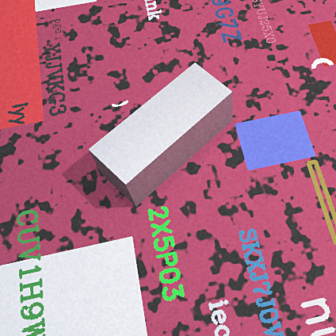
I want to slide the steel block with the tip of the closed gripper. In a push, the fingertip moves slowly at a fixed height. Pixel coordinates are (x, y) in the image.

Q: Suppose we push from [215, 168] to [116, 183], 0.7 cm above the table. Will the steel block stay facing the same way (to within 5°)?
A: No
